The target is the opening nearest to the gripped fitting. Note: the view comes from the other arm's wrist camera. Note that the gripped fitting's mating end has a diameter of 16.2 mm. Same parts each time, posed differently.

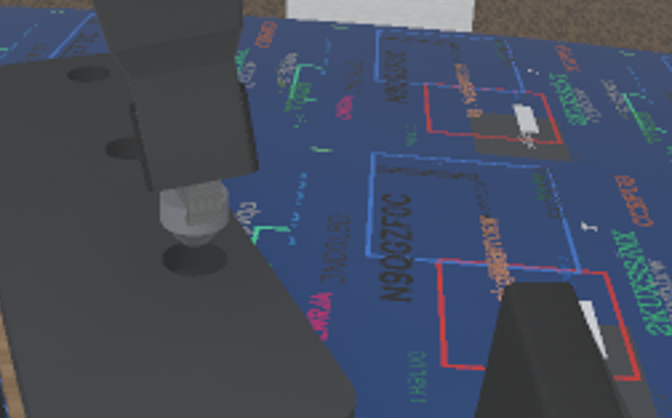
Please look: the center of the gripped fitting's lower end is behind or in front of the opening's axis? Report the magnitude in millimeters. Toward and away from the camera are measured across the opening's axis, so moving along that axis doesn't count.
0.0 mm
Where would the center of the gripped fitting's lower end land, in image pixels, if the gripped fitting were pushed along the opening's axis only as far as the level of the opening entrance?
[194, 258]
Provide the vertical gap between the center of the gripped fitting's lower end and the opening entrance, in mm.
5.5

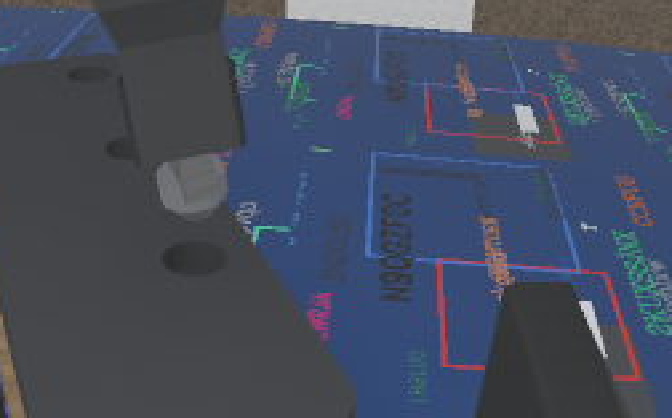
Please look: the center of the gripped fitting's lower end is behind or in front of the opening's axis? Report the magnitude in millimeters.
4.9 mm behind
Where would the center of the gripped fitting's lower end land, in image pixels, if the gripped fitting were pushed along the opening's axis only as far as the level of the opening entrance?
[198, 247]
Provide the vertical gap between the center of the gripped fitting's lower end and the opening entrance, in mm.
9.9

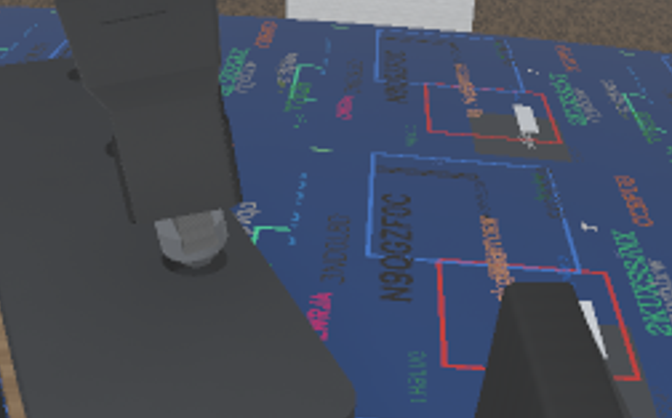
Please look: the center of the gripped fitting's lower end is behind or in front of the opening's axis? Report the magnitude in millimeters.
1.5 mm in front
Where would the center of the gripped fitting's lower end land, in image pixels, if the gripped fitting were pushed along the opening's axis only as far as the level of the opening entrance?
[198, 261]
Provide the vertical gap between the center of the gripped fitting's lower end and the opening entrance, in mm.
0.9
